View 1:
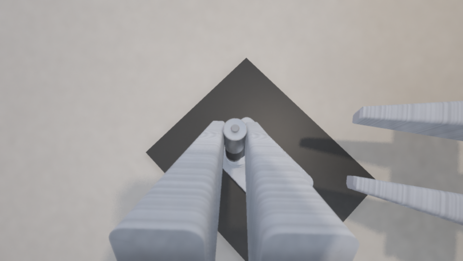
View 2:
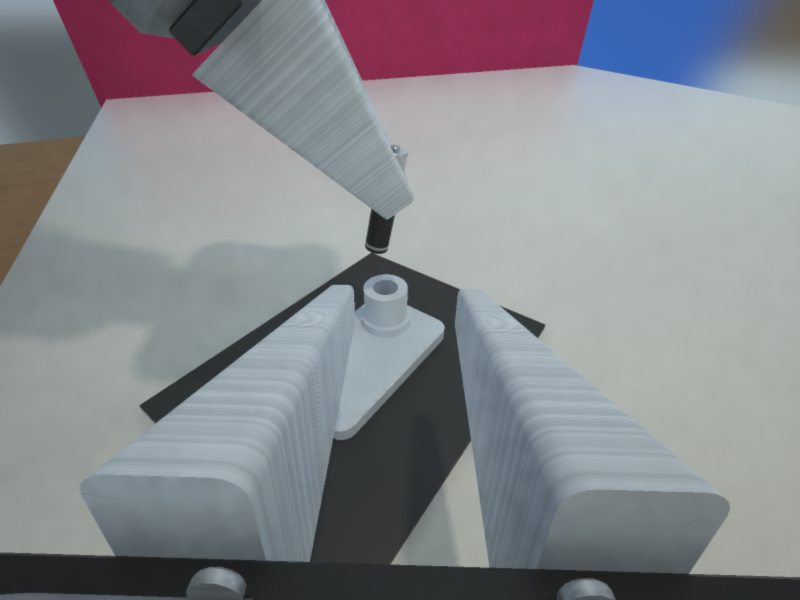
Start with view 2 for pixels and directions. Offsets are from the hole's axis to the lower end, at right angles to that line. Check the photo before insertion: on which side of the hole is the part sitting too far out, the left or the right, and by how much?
The left, 3.8 mm

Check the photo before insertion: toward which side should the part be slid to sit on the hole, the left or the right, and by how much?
The right, 3.8 mm

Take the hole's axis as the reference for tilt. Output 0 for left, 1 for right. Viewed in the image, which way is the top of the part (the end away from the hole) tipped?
1

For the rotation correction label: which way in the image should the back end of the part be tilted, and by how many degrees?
Left, 12°

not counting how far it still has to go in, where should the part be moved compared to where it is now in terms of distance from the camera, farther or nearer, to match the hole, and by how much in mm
nearer, 2.7 mm

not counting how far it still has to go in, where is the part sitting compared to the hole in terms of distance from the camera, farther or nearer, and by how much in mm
farther, 2.7 mm
